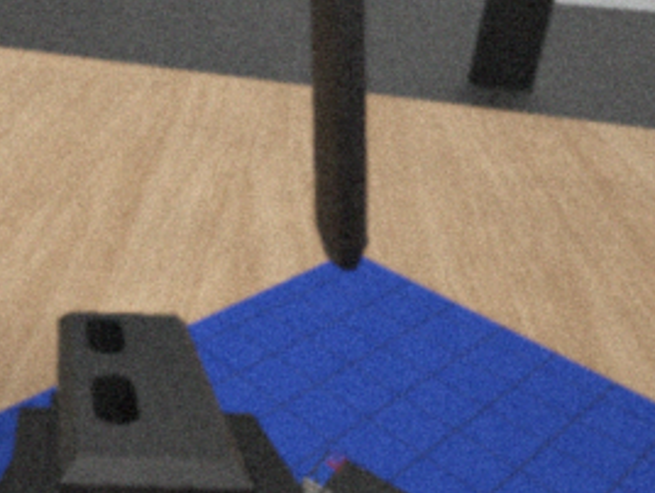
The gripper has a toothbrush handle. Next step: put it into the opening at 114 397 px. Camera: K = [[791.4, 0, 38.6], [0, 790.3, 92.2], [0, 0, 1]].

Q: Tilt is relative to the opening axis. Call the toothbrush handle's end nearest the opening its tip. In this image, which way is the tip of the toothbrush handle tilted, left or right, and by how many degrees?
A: Right, 4 degrees
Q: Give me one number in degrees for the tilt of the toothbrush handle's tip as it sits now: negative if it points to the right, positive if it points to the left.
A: -4°
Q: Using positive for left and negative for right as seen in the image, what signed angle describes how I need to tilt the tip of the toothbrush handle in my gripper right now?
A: 4°
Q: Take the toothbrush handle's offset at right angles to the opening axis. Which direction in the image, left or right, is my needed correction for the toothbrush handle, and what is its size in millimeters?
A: Left, 29.7 mm
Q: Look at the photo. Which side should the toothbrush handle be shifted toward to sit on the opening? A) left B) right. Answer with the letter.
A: A
